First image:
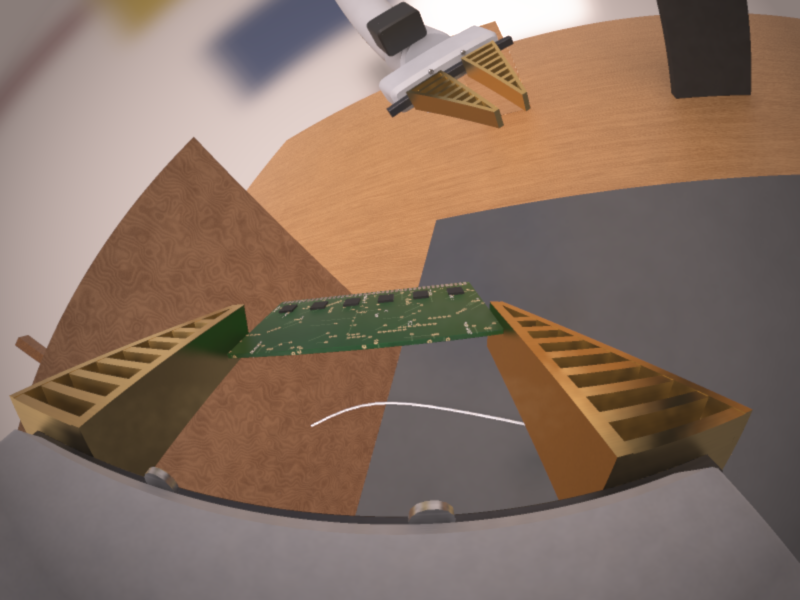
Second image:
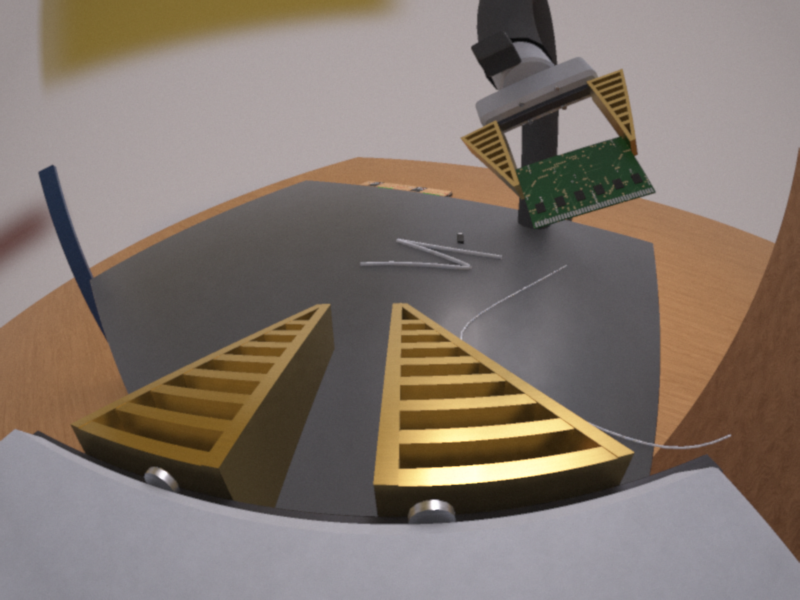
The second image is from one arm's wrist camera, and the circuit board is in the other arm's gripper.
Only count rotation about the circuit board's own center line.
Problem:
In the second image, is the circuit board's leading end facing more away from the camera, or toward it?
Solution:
Toward

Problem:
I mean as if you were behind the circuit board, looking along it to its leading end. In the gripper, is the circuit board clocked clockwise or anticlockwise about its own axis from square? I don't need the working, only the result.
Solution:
Anticlockwise
